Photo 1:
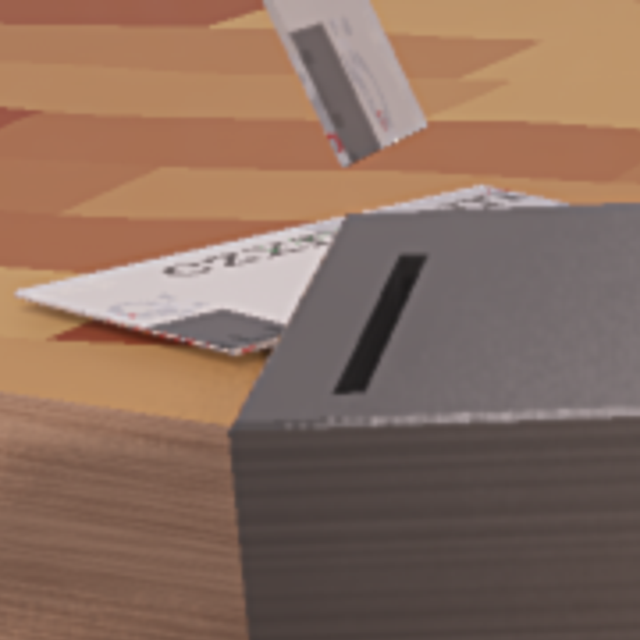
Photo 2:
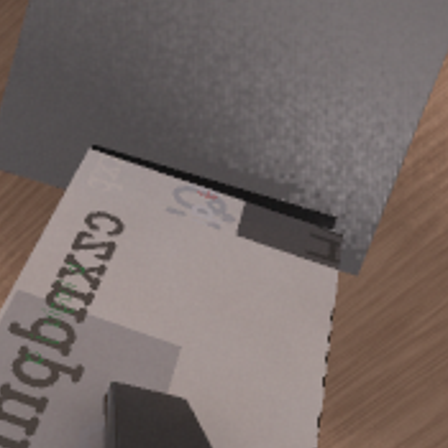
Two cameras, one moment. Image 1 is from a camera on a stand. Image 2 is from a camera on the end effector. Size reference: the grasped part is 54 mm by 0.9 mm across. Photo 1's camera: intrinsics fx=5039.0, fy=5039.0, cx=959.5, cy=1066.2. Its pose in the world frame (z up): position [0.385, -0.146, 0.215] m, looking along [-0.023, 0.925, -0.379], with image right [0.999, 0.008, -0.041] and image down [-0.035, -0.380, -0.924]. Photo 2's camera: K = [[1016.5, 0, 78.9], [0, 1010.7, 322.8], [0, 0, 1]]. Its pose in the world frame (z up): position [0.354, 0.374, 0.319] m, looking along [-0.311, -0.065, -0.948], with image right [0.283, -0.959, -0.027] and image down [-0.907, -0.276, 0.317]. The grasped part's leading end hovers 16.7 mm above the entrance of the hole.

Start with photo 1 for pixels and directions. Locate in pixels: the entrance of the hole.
[383, 320]
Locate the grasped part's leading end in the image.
[388, 146]
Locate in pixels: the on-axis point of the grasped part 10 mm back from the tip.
[342, 51]
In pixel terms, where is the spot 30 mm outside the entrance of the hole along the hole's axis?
[356, 13]
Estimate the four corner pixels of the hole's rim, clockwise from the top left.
[399, 255], [429, 253], [365, 393], [332, 394]
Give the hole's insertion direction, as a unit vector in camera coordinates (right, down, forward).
[0.04, 0.92, 0.38]
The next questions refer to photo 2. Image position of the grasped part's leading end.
[214, 192]
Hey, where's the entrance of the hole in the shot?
[214, 187]
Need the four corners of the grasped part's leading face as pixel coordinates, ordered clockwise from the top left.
[95, 150], [336, 232], [334, 235], [94, 154]
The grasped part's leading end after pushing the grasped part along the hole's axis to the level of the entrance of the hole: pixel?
[207, 177]
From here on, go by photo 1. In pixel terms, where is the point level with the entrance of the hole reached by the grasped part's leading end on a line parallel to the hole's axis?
[402, 314]
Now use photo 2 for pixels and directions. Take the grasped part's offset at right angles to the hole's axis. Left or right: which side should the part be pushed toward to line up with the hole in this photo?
right
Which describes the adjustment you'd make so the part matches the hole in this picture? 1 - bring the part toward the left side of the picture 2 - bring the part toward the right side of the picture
2
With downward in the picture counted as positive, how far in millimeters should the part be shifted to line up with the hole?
+2 mm
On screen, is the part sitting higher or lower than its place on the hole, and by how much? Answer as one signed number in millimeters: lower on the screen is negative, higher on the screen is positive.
+2 mm
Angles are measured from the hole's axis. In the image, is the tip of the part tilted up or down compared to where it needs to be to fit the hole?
up
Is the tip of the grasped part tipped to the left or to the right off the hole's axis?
right
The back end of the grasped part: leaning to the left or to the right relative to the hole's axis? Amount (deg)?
14° left
